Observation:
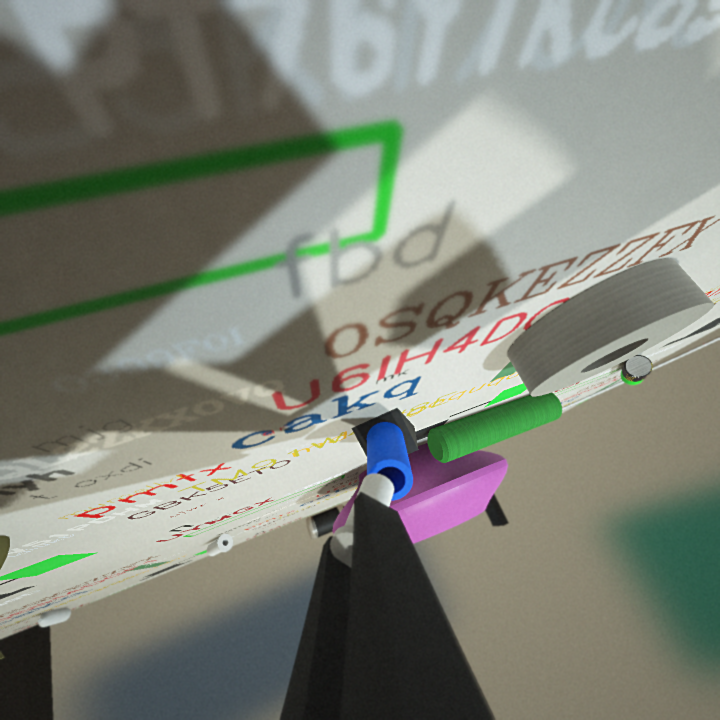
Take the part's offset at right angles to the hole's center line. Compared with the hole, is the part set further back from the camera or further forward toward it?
Further forward

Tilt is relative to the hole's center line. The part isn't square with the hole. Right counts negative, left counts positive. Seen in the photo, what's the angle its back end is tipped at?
17°

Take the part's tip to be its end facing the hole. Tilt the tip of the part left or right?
Left

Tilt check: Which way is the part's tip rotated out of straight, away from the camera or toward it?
The tip is rotated 10° toward the camera.

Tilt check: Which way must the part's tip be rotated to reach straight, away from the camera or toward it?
The tip must be rotated 10° away from the camera.

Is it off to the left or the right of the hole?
left

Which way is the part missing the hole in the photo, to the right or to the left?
It's missing it to the left.

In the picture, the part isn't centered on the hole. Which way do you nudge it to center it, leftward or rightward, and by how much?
Rightward, 3.5 mm
